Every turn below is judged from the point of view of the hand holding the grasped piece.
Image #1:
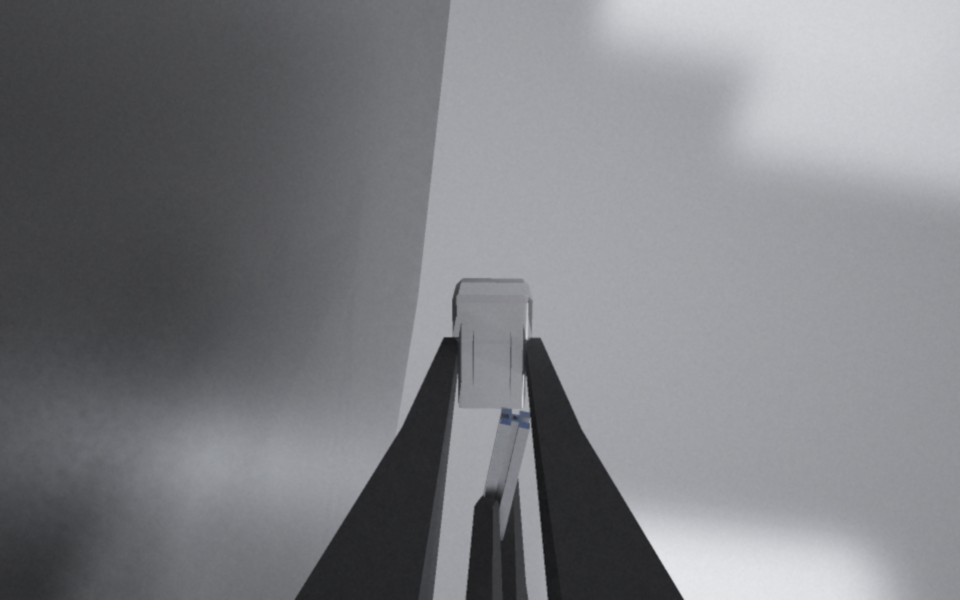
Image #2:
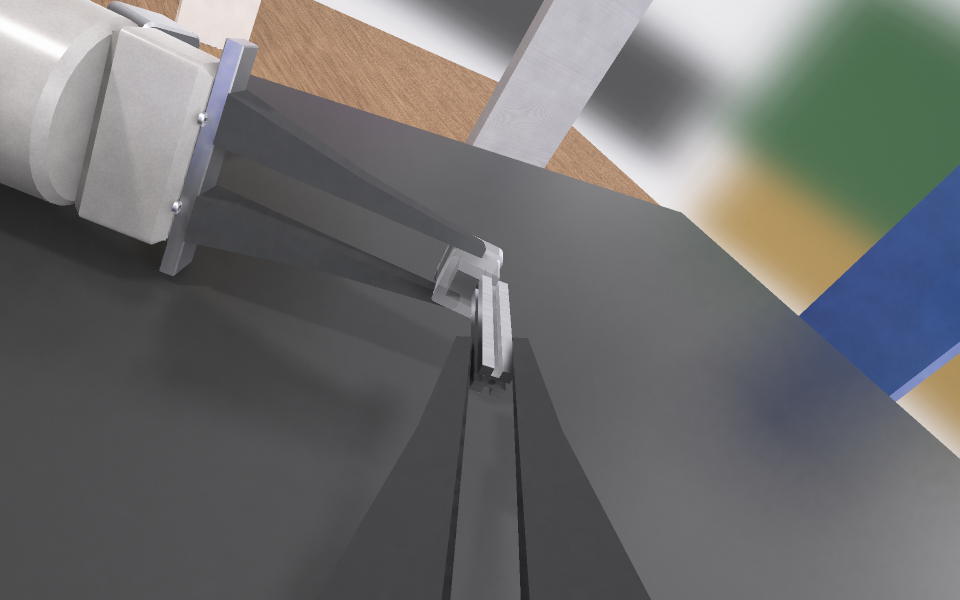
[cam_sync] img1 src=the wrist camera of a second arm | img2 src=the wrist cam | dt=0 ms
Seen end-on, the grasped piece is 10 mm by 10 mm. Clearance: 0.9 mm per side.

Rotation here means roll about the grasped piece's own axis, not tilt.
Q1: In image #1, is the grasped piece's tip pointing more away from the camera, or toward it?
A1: Toward
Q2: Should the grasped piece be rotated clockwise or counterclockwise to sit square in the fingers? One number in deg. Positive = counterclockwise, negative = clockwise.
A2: 22.2
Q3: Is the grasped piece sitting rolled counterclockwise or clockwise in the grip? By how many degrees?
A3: 22.2° clockwise
